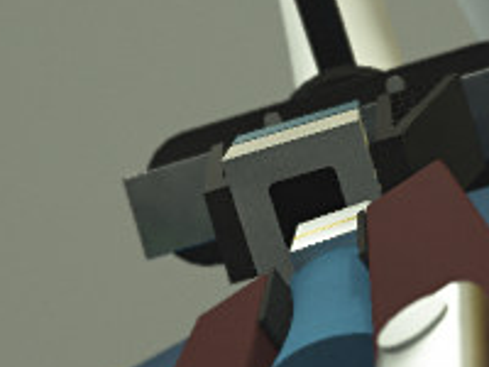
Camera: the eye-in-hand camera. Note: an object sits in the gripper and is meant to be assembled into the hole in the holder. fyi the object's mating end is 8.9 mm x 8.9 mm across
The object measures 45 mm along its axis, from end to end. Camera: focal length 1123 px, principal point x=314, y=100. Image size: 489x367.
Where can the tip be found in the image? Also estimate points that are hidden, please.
x=346, y=247
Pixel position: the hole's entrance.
x=310, y=208
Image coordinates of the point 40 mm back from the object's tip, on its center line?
x=337, y=360
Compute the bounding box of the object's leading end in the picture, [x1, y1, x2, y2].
[304, 204, 389, 289]
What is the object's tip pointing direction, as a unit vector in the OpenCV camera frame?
[0.05, -0.09, 0.99]
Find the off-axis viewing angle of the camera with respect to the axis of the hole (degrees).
13°
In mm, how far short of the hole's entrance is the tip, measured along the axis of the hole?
Hard to tell when looking along the axis: probably 29 to 47 mm. A side view would help.
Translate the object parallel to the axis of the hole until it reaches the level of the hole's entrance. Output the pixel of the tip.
x=349, y=181
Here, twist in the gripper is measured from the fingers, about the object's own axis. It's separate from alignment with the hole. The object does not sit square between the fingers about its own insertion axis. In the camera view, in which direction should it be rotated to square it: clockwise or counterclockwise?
Counterclockwise
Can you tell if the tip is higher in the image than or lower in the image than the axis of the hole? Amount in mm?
higher, 4.0 mm
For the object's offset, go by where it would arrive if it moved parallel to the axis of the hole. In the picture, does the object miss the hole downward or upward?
It misses upward in the picture.
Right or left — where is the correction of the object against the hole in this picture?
Left
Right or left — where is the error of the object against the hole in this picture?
Right
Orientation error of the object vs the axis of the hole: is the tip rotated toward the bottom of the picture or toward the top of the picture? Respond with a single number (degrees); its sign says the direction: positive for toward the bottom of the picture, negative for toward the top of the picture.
+2
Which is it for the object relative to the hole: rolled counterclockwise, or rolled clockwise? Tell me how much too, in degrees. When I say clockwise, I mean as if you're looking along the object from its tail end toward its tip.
counterclockwise, 3°
